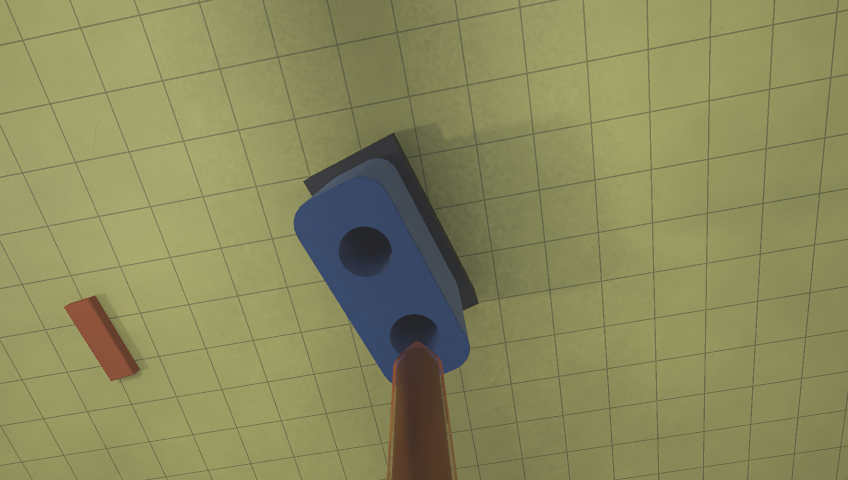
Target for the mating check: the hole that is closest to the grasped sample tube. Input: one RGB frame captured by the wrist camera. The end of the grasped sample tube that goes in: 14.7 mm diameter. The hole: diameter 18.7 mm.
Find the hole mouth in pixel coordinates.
(414, 336)

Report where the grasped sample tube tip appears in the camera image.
(417, 346)

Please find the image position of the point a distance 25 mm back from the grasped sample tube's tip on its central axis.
(418, 394)

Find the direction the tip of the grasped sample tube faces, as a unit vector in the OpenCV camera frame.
[-0.03, -0.28, 0.96]

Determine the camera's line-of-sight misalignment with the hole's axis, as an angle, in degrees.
30

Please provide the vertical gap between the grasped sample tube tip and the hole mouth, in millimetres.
18.4

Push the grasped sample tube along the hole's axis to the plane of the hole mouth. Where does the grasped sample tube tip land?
(417, 319)

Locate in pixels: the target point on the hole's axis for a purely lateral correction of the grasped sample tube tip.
(413, 365)

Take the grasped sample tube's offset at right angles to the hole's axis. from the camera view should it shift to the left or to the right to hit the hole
to the left

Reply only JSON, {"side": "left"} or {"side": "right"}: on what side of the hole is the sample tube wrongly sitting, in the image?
{"side": "right"}

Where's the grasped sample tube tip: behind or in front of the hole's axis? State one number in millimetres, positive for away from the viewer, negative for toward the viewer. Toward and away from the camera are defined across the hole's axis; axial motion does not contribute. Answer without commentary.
-7.3

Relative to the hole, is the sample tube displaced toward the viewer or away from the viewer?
Toward the viewer

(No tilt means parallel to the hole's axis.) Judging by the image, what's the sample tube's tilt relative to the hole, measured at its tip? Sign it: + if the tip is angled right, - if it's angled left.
-2°

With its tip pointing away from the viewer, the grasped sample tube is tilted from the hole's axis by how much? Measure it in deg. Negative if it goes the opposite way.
1

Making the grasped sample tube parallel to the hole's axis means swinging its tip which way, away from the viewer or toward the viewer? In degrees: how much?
1° toward
